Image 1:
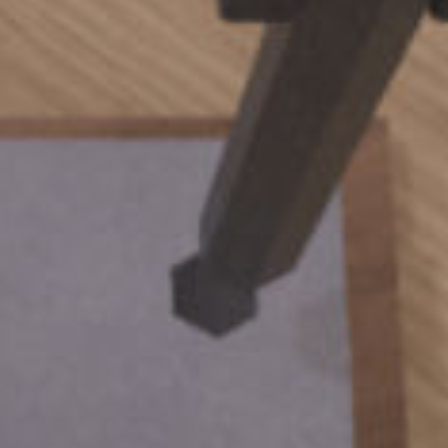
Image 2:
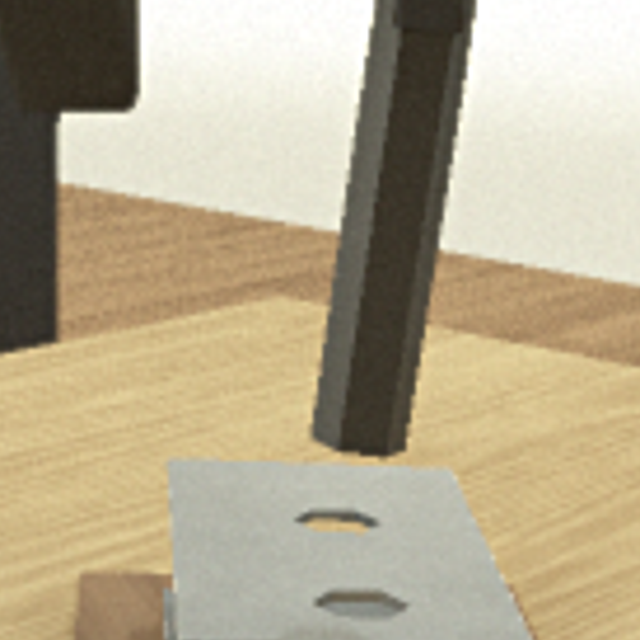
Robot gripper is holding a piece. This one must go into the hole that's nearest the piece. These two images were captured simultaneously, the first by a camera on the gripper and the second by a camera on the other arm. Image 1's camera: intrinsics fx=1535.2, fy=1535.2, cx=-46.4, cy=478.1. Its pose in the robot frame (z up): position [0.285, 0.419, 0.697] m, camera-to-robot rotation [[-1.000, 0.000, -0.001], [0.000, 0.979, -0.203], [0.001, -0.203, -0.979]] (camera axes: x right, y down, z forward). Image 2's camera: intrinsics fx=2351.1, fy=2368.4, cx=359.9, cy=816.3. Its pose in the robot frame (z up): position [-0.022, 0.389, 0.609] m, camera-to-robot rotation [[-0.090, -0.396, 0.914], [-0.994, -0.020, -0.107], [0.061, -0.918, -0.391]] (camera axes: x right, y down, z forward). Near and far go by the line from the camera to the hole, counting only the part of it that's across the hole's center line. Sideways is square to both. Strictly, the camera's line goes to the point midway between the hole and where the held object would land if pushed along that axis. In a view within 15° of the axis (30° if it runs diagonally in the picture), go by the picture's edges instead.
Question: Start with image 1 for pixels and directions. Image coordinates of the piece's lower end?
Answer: [246, 245]

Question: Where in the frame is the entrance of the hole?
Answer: [215, 290]

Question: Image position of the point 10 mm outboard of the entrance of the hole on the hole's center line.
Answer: [230, 262]

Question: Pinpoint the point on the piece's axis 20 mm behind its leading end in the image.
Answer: [285, 154]

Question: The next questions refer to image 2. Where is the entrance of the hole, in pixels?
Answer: [360, 604]

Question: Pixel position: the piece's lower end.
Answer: [357, 444]

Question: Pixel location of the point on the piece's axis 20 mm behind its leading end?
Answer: [383, 276]

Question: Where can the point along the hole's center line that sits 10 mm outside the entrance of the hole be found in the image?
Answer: [366, 525]

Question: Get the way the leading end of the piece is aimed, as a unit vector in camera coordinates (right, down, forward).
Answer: [-0.15, 0.91, 0.38]

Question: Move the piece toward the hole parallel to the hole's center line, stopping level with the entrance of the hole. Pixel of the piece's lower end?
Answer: [348, 603]

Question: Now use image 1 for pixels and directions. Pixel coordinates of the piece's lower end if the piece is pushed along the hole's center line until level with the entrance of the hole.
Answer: [215, 303]

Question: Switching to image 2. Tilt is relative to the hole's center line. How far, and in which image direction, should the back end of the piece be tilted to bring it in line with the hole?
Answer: 5° to the left

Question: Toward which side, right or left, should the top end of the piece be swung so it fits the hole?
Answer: left

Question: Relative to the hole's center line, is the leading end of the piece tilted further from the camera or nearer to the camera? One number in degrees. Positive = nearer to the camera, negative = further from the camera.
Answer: 0

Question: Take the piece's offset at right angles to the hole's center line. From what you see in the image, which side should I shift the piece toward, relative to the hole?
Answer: The right

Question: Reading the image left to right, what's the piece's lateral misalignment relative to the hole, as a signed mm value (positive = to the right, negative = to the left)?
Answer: -2 mm
